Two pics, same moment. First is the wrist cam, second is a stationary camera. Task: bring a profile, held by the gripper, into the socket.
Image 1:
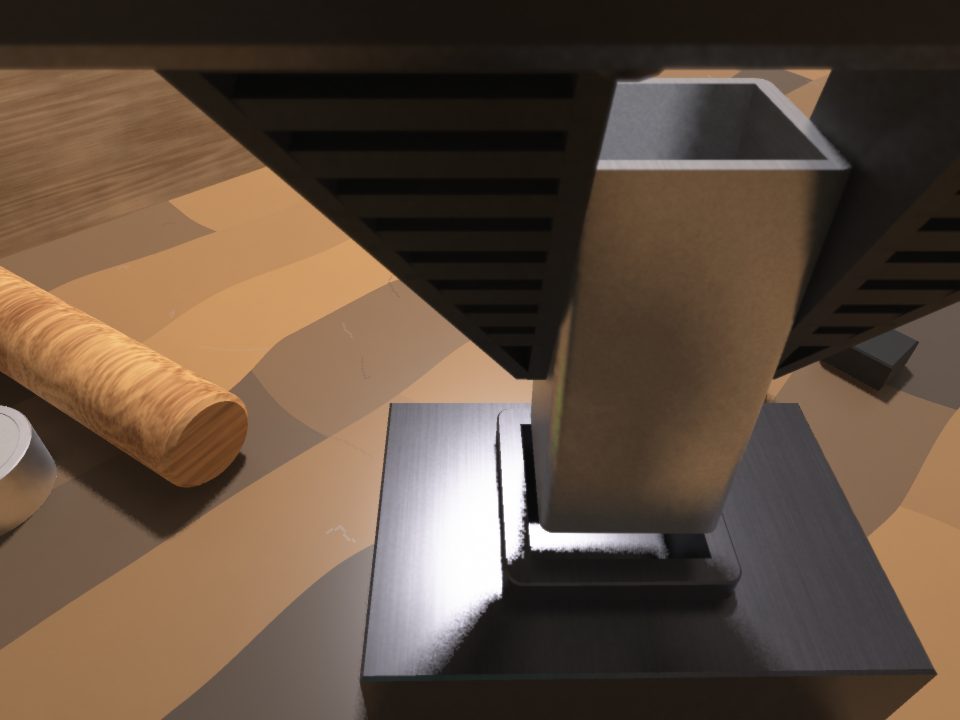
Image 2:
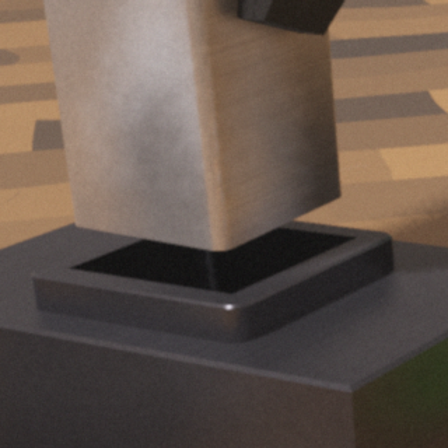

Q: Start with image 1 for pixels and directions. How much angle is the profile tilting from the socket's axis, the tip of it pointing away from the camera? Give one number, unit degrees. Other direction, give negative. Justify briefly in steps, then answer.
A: Tip at [616, 464]
50 mm back along its center line: [664, 220]
If it were straight, that would be at [675, 228]
The difference has a component of 5.7 px away from the camera
At about 3.75 px/mm, that's 5.7 / 3.75 = 1.5 mm
Its tail end leans asin(1.5 / 50) = 2° that way, so its tip points towards the camera
Answer: -2

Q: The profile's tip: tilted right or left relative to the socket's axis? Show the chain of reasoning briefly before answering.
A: Tip at [616, 464]
50 mm back along its center line: [664, 220]
If it were straight, that would be at [675, 228]
The difference has a component of 12.8 px left
At about 7.62 px/mm, that's 12.8 / 7.62 = 1.7 mm
Its tail end leans asin(1.7 / 50) = 2° that way, so its tip points right
Answer: Right

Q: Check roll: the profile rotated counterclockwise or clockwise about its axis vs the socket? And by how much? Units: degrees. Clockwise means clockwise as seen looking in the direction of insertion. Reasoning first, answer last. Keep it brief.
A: Across its tip, its midline runs from [534, 464] to [697, 464]
Matched to the socket, that would run from [534, 466] to [697, 463]
So it's rolled about 1° clockwise
Answer: 1° clockwise

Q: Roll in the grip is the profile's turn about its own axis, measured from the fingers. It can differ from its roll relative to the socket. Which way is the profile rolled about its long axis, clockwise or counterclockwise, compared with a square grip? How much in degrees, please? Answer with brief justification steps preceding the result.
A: Across its tip, its midline runs from [534, 464] to [697, 464]
Square in the fingers, that would run from [534, 464] to [697, 464]
So it's rolled about 0°
Answer: 0°
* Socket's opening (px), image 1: [607, 485]
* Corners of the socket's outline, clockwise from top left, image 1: [520, 423], [670, 423], [712, 558], [531, 559]
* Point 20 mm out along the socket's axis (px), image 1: [625, 413]
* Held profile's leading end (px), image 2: [210, 209]
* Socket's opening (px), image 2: [215, 252]
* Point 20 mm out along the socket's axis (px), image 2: [202, 123]
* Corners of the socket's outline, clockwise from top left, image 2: [67, 268], [200, 216], [357, 237], [232, 294]
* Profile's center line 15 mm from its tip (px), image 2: [199, 112]
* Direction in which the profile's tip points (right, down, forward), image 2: [0.05, 0.91, 0.42]
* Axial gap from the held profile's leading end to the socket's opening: 6.6 mm
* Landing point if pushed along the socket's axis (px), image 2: [214, 251]
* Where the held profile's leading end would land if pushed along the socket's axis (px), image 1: [610, 486]
